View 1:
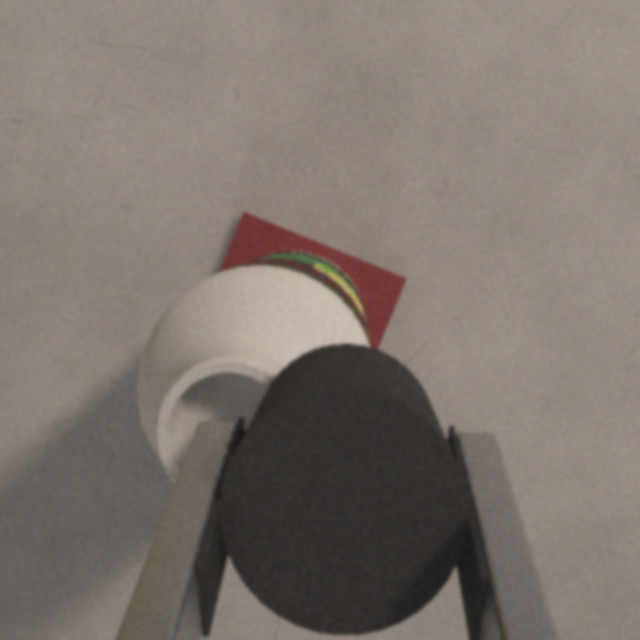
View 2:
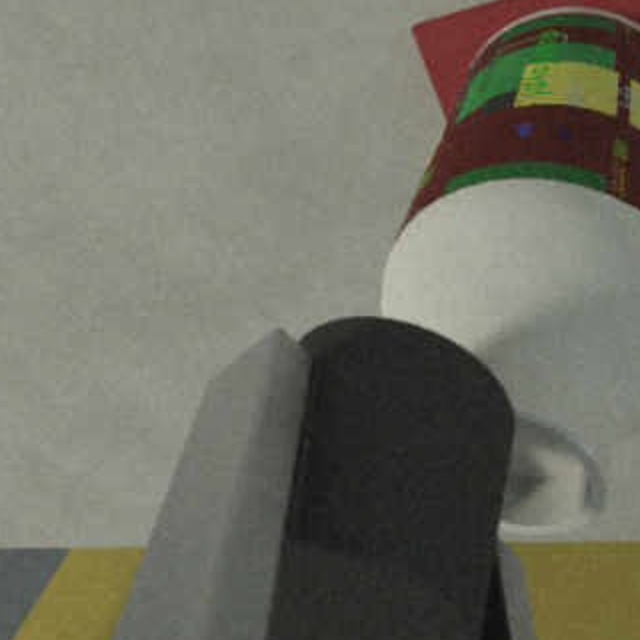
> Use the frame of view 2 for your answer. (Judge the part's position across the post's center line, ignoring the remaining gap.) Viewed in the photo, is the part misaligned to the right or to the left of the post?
Left
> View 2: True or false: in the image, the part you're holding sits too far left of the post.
True
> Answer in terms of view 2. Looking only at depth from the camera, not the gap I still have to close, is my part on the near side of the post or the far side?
It's on the near side.
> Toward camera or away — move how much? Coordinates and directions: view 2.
13.2 mm away from the camera.
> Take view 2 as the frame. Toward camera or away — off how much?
13.2 mm toward the camera.
